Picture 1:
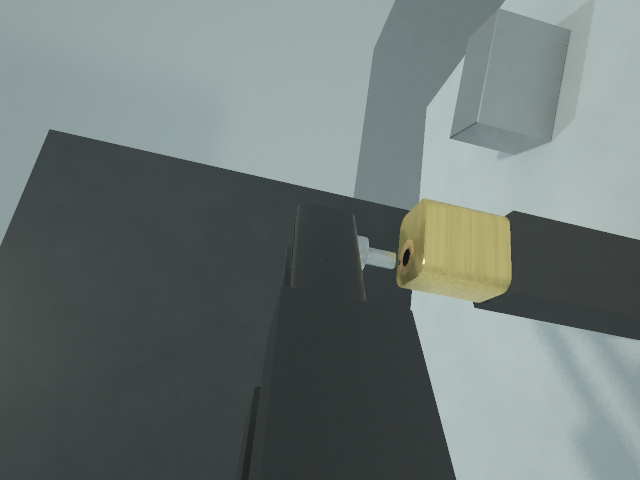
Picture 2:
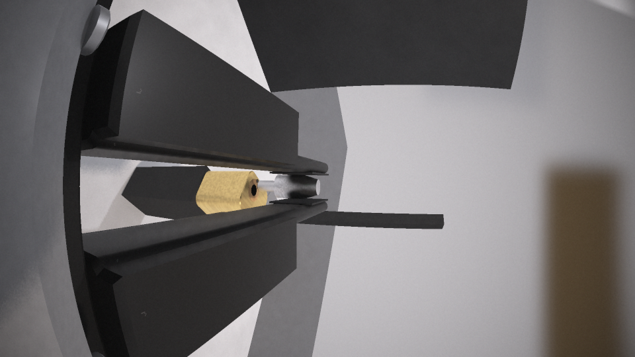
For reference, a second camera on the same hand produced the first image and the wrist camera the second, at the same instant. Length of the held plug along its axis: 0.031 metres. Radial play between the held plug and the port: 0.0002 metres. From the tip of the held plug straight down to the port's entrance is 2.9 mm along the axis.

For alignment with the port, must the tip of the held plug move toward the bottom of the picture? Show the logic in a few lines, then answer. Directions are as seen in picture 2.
Tip at [258, 185], port at [253, 190]
Gap along the axis ≈ 2.9 mm
Pushed straight in, it lands at [253, 185]
Its miss has a component of 4.7 px toward the top of the picture
Scale that way ≈ 1.95 px/mm
Offset = 4.7 / 1.95 = 2.4 mm
So: yes
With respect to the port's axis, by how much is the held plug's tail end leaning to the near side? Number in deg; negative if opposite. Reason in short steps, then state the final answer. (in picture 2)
If it were straight, the held plug would be seen about 62° from end-on
It's seen about 62° from end-on
Its tail end leans 62 - 62 = 0°
So: 0
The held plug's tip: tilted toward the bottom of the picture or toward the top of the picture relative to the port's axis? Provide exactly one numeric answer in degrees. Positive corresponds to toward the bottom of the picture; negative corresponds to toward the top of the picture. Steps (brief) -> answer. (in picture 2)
Tip at [258, 185]
30 mm back along its center line: [315, 187]
If it were straight, that would be at [315, 187]
The difference has a component of 0.0 px toward the bottom of the picture
At about 2.12 px/mm, that's 0.0 / 2.12 = 0.0 mm
Its tail end leans asin(0.0 / 30) = 0° that way
So: 0
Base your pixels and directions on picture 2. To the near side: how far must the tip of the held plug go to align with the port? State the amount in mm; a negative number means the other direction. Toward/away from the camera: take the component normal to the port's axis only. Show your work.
Picture 2: tip at [258, 185], port at [253, 190]
Picture 1: tip at [395, 261], port at [406, 257]
Let g be the gap along the axis, d the offset away from picture 2's camera, and s the offset downward in picture 2
s ≈ -2.4 mm
In picture 2 it looks 2.4 mm out along the axis: 0.88 g + 0.48 d = 2.4
In picture 1 it looks 2.1 mm across the axis (down is positive): -0.57 d - 0.82 s = 2.1
Solving: g = 2.9 mm, d = -0.2 mm
So: -0.2
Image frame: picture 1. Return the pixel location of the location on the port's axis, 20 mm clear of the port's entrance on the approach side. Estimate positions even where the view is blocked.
[346, 244]
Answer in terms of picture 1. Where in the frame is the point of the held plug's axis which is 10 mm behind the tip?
[366, 255]
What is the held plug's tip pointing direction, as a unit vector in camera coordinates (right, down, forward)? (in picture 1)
[0.97, 0.20, 0.14]
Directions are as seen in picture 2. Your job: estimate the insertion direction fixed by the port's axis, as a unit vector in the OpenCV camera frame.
[-0.96, -0.02, 0.26]
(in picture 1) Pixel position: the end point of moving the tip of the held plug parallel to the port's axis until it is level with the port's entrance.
[403, 263]
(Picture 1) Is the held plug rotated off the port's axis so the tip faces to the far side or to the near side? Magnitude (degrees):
0°
